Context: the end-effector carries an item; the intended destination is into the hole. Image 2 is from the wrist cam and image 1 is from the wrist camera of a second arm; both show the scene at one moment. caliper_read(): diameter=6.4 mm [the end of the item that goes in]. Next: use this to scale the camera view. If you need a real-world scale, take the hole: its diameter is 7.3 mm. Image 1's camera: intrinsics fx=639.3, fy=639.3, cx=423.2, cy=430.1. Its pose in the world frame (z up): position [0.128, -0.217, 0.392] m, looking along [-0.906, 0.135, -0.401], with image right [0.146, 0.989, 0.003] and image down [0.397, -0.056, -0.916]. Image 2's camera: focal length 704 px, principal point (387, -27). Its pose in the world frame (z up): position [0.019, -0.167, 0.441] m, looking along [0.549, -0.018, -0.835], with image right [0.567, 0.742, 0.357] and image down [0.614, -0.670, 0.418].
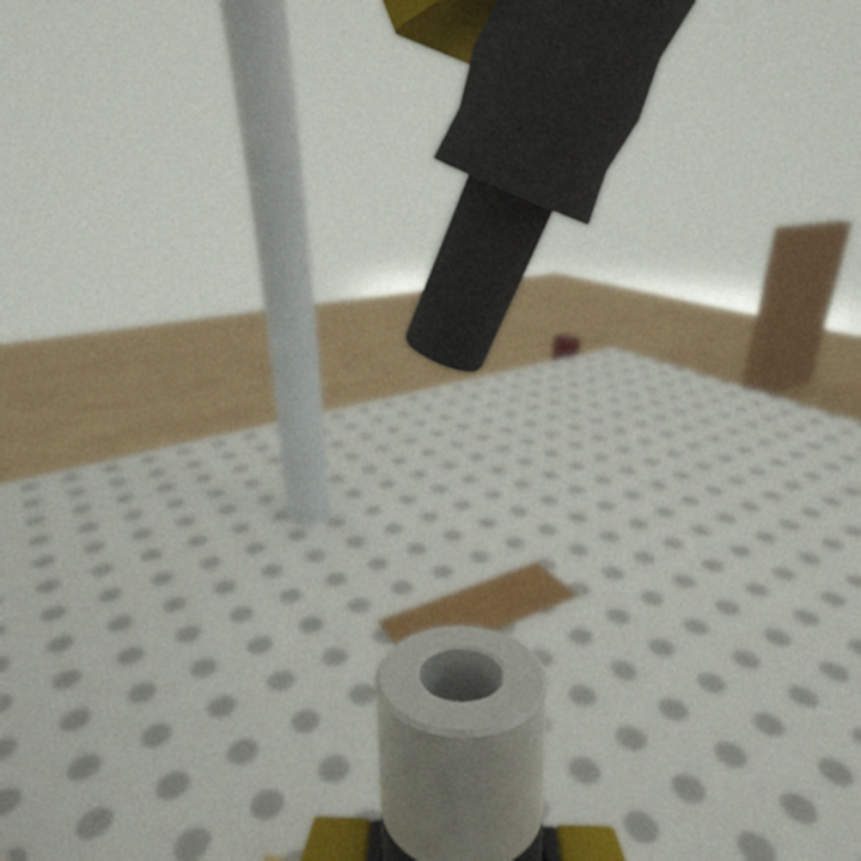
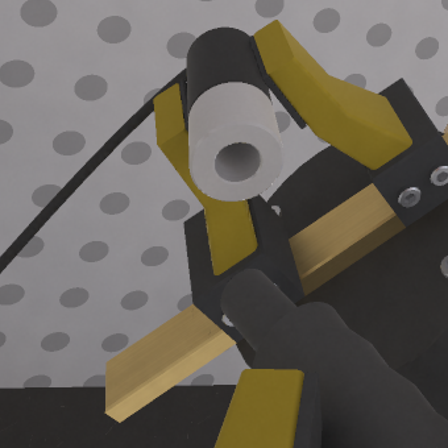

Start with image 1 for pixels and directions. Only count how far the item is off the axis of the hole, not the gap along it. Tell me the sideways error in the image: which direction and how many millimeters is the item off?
Left, 1.3 mm

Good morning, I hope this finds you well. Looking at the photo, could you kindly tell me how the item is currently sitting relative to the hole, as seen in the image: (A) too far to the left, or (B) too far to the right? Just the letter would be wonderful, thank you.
A

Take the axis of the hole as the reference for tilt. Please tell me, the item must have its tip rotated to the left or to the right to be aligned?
To the right.

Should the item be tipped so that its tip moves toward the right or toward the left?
Its tip should move toward the right.

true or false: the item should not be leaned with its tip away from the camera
true

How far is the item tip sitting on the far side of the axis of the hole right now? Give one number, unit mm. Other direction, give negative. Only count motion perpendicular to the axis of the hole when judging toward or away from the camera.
0.7

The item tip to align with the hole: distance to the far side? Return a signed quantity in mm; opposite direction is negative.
-0.7
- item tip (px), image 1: (442, 353)
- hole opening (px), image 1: (460, 671)
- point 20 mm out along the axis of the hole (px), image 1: (460, 452)
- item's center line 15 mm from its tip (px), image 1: (526, 155)
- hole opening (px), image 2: (237, 163)
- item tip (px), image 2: (243, 292)
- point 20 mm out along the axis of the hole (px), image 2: (249, 247)
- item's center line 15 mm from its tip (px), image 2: (310, 365)
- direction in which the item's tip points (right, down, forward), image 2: [-0.64, -0.19, 0.75]
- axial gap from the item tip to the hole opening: 27.7 mm
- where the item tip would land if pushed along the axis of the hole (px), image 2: (228, 164)
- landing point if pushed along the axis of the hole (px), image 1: (446, 665)
